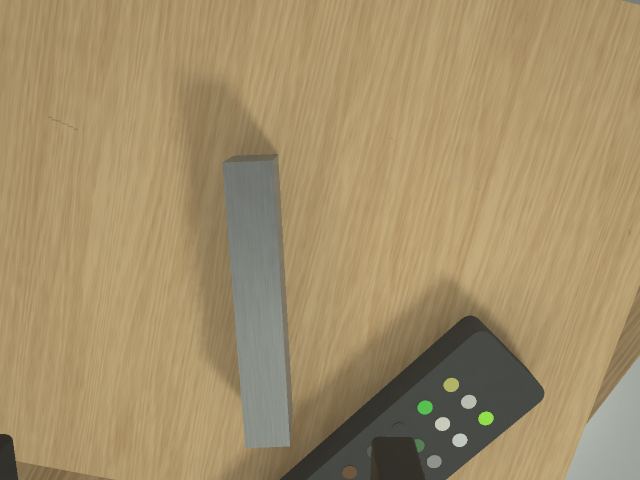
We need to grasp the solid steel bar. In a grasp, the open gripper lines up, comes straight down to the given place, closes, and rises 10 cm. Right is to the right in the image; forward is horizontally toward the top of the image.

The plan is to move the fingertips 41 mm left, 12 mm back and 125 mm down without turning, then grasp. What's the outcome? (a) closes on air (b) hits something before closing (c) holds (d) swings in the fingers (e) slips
b

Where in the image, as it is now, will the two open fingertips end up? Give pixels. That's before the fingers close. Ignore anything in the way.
[75, 311] and [251, 312]

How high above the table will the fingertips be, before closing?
11 mm

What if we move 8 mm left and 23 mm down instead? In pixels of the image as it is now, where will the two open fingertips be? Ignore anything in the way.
[32, 406] and [330, 408]

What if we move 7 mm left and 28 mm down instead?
[47, 397] and [336, 399]

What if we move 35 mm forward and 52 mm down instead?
[93, 249] and [356, 252]
